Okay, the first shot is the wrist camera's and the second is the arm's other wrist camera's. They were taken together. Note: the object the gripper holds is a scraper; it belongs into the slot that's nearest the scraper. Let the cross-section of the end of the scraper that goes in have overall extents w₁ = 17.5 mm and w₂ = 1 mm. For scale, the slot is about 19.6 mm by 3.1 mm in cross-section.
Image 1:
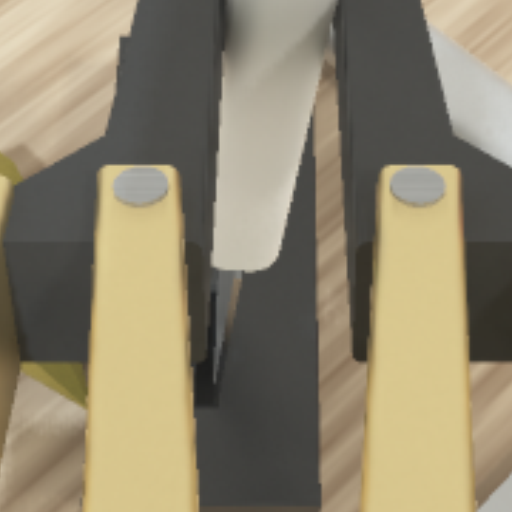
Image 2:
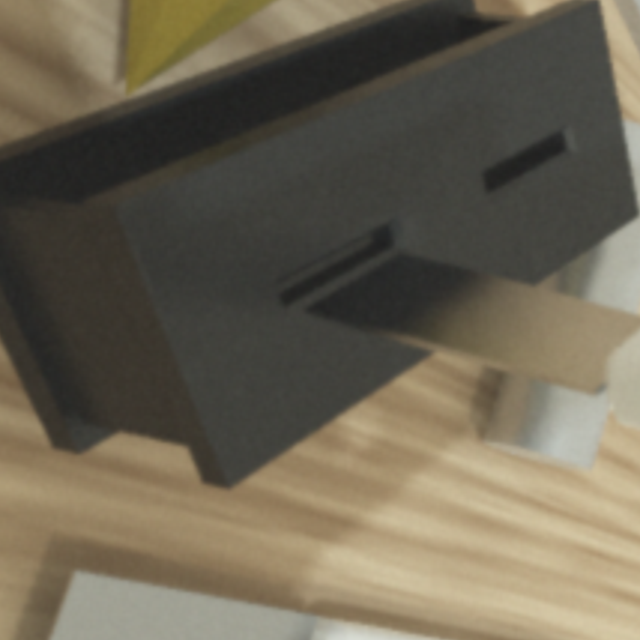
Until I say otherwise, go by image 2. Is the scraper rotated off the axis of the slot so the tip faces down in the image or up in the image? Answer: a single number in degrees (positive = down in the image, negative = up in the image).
-5
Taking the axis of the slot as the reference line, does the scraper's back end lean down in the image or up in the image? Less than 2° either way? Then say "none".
Down
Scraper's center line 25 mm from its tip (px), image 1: (229, 275)
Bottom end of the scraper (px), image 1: (217, 343)
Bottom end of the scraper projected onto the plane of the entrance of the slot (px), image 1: (217, 346)
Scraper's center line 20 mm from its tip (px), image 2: (485, 317)
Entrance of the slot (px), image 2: (344, 265)
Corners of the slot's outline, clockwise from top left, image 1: (198, 289), (216, 289), (213, 402), (194, 402)
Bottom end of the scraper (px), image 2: (354, 281)
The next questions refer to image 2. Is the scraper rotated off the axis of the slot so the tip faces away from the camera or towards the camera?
Towards
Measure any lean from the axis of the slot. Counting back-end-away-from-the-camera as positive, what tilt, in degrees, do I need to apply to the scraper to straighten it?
-4 degrees
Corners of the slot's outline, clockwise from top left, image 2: (282, 285), (395, 225), (401, 246), (290, 308)
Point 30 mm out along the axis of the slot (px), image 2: (538, 297)
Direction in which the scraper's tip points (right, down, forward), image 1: [-0.11, 0.60, 0.79]
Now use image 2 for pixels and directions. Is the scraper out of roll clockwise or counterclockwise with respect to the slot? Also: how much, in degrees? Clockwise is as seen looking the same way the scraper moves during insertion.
0°
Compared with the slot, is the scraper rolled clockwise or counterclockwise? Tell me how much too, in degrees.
0°
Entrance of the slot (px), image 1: (205, 344)
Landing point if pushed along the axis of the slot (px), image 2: (346, 280)
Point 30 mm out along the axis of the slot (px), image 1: (197, 262)
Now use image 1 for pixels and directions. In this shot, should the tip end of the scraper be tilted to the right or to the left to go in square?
It should be tilted to the right.
